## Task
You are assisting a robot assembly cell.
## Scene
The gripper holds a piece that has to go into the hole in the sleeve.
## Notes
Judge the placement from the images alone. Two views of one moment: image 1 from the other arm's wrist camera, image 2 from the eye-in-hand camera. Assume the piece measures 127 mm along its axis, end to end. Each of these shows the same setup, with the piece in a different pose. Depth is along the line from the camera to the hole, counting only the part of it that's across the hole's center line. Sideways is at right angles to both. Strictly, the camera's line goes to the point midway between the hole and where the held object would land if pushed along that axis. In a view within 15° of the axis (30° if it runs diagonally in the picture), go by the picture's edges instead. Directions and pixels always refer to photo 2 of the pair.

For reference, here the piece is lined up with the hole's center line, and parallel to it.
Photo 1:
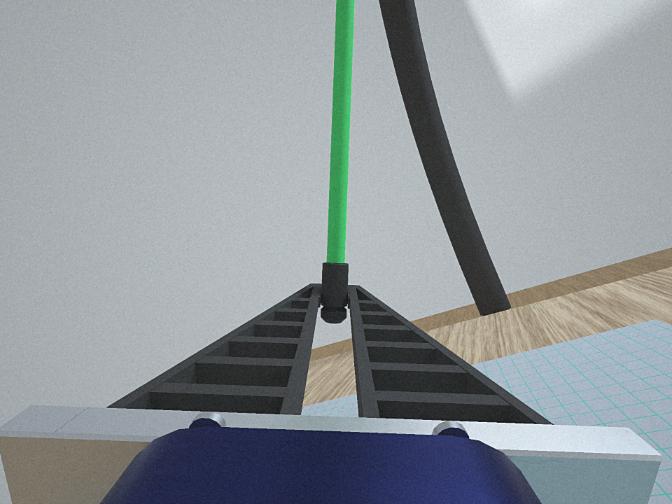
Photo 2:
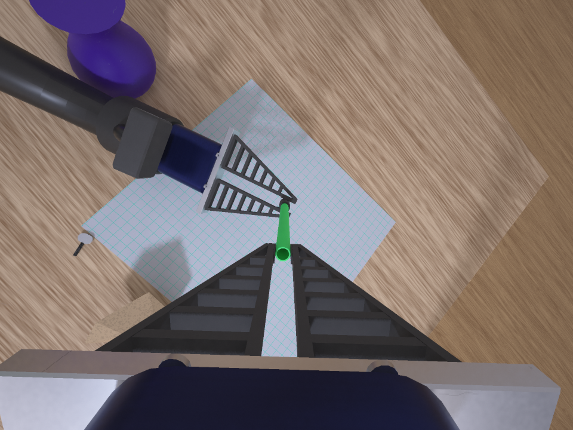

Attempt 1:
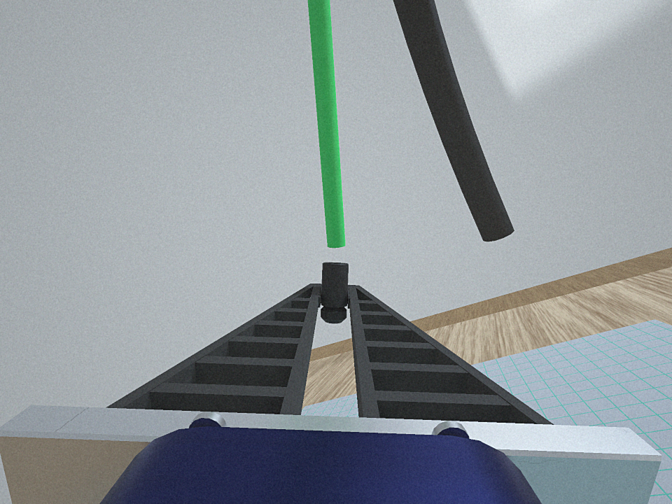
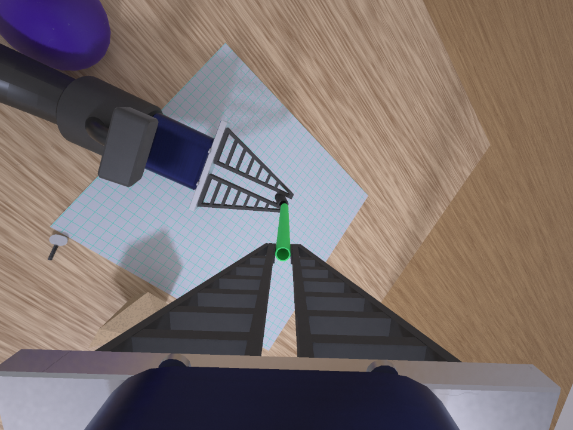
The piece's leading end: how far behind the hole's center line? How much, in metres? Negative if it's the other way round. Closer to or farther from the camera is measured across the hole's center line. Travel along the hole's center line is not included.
0.000
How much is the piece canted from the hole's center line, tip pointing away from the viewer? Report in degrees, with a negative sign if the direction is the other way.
15
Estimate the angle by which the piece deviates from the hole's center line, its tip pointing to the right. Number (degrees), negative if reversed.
5
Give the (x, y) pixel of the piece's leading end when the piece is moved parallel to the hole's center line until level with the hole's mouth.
[283, 204]
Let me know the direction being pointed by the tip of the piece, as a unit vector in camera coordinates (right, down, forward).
[0.00, -0.21, 0.98]

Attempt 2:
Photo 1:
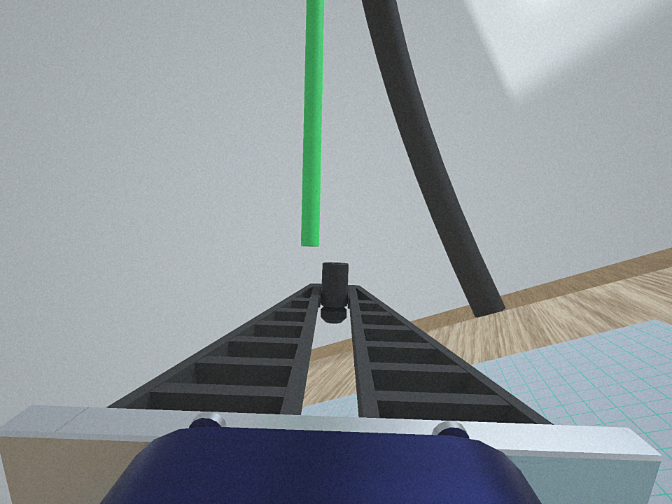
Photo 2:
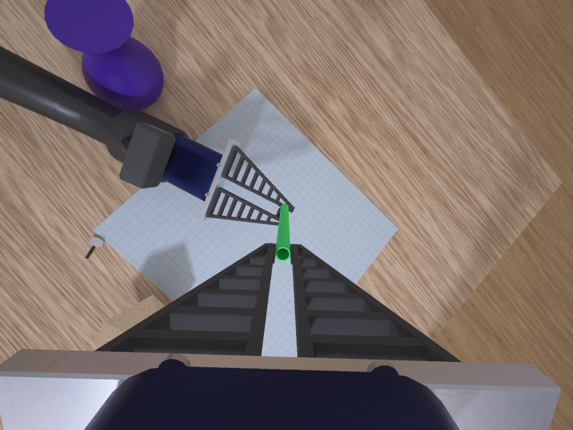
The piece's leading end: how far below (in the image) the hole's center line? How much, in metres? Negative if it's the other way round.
-0.010
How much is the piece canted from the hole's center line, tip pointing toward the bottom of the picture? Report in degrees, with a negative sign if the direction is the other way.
0
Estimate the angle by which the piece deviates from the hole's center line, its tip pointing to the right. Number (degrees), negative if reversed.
-3
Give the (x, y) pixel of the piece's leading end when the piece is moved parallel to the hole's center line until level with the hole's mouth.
[284, 206]
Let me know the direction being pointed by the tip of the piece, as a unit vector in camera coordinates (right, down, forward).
[0.00, -0.21, 0.98]

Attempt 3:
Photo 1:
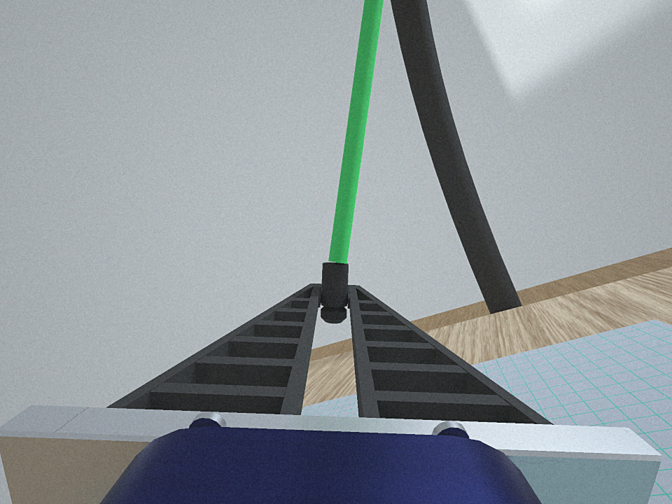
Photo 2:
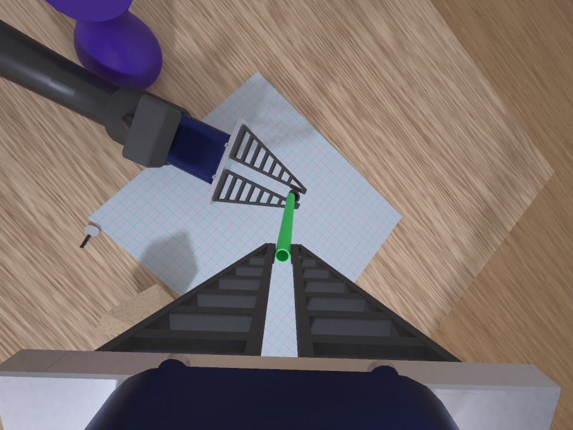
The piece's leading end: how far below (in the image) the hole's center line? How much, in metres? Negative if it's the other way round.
-0.001
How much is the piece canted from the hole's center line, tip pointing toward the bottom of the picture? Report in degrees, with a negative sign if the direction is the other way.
-5
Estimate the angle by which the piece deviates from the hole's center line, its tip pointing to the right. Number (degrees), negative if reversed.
3
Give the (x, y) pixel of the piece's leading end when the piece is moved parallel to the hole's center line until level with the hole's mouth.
[290, 196]
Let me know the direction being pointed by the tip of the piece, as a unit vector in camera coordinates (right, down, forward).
[0.05, -0.29, 0.96]

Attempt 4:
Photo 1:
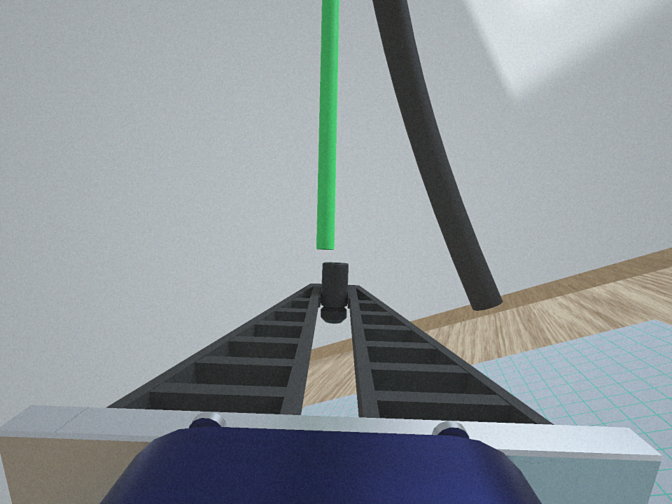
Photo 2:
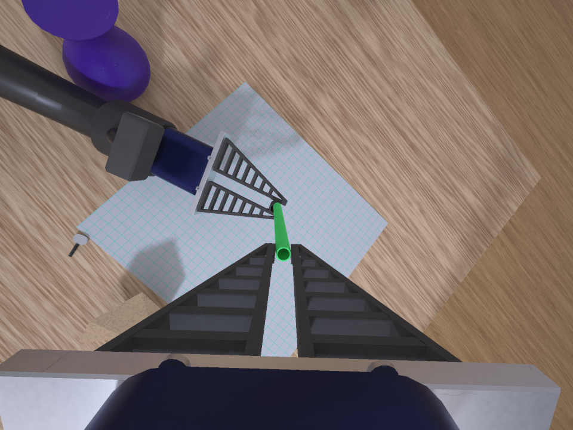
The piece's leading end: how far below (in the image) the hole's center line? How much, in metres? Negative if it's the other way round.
-0.003
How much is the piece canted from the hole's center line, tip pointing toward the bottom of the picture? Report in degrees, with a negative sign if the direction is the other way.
0
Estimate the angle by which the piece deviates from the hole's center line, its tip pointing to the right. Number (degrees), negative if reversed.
-3
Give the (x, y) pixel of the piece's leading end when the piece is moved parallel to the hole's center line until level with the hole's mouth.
[277, 205]
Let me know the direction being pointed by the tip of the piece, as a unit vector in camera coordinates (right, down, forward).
[-0.06, -0.21, 0.98]
